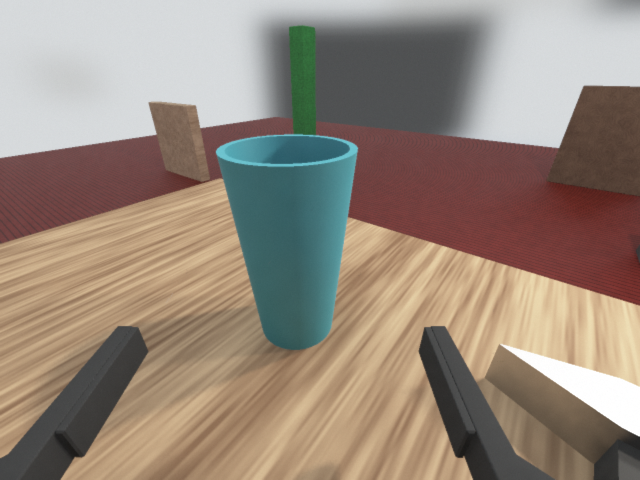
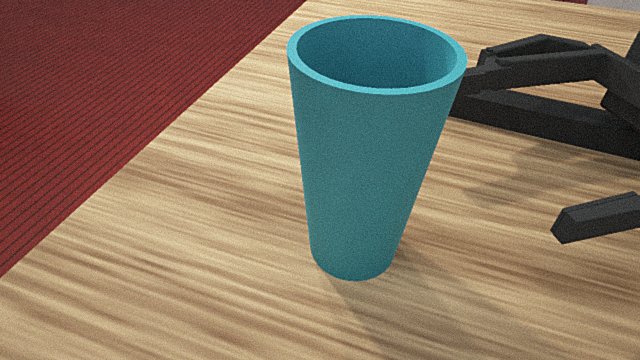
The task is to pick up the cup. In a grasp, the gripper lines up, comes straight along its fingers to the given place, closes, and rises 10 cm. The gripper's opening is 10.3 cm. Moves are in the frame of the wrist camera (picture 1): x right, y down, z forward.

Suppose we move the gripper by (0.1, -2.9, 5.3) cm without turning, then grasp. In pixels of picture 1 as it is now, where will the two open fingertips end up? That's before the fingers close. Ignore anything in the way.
(202, 254) and (389, 254)

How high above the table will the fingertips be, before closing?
5.3 cm

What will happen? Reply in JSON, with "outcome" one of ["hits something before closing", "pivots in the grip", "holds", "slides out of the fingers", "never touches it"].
{"outcome": "holds"}

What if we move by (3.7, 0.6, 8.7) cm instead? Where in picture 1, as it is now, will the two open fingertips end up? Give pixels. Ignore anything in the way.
(277, 304) and (431, 304)

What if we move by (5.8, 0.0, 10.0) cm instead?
(309, 291) and (454, 291)

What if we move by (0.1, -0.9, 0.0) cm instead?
(147, 314) and (424, 314)

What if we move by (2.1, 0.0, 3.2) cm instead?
(228, 316) and (441, 316)

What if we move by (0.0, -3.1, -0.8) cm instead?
(130, 257) and (429, 257)

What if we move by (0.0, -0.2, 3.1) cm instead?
(182, 313) and (398, 313)

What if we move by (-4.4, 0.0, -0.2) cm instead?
(19, 341) and (302, 341)

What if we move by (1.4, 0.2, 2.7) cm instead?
(208, 323) and (430, 323)
